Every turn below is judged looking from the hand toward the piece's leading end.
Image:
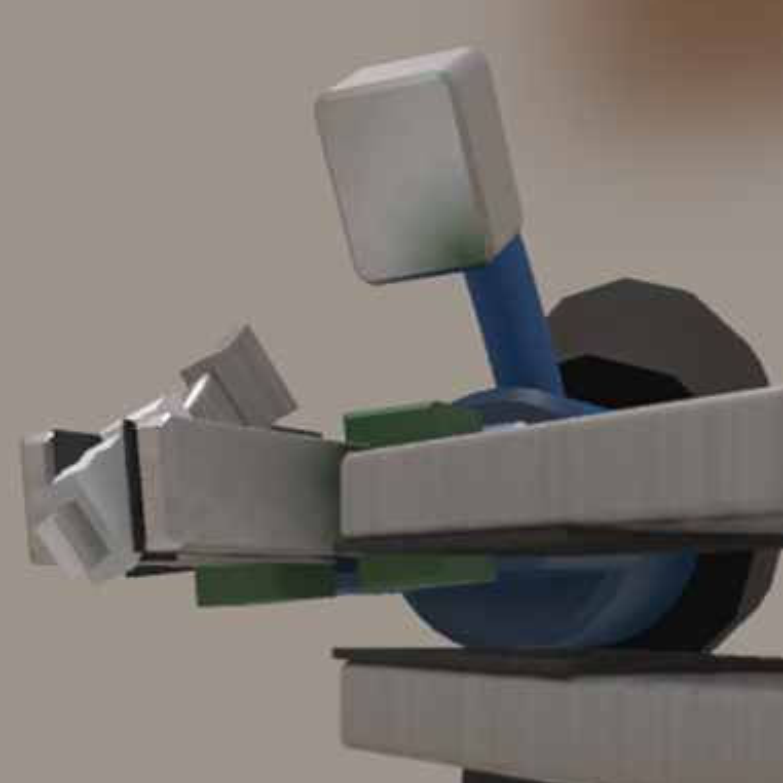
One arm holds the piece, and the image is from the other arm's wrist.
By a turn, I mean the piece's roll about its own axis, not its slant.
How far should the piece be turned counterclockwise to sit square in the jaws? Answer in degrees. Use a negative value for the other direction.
18
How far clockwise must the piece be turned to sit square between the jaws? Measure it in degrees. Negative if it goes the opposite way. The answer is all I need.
-18
